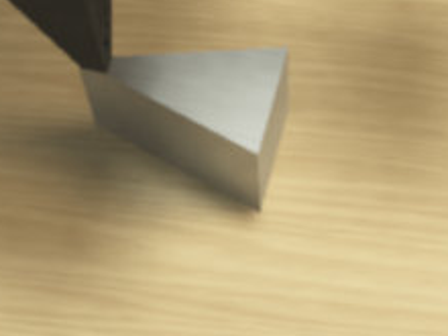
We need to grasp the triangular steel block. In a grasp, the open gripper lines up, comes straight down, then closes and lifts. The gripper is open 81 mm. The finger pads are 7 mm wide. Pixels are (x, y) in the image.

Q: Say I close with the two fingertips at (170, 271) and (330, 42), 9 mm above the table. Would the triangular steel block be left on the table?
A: No
